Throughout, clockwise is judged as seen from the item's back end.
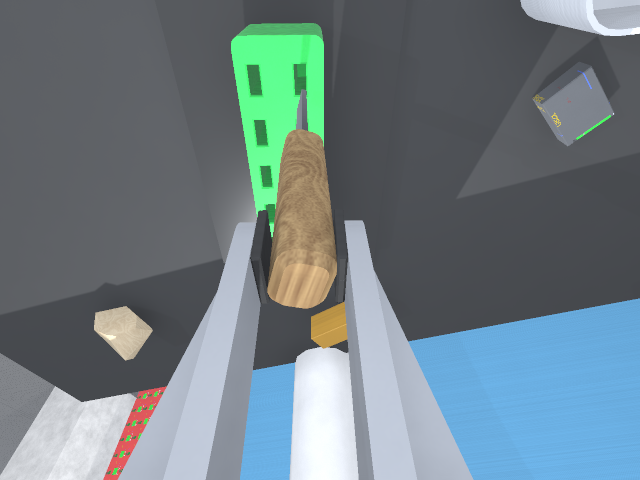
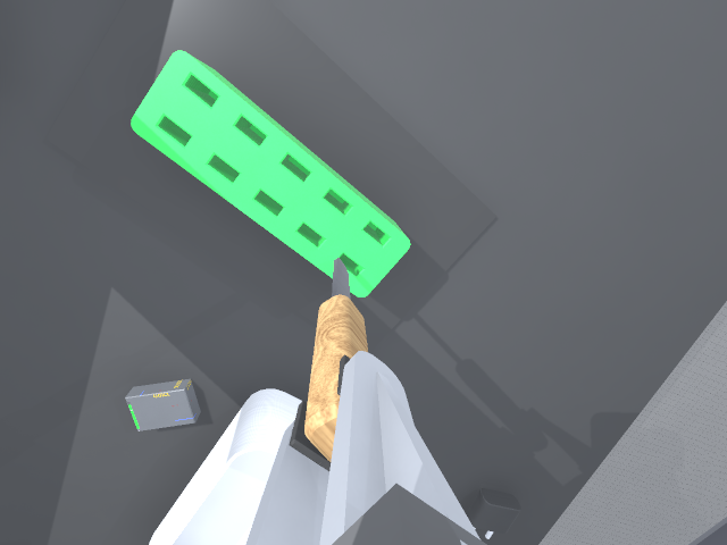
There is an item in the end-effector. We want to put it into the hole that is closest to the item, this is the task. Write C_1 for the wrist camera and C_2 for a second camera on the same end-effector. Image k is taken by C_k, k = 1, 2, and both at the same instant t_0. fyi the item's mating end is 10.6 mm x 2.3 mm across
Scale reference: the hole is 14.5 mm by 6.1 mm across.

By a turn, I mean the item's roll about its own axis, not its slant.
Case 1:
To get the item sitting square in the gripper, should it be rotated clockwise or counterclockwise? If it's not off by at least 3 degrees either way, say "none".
Counterclockwise

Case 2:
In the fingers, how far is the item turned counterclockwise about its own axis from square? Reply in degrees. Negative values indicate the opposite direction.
-16

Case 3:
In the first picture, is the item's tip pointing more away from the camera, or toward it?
Away
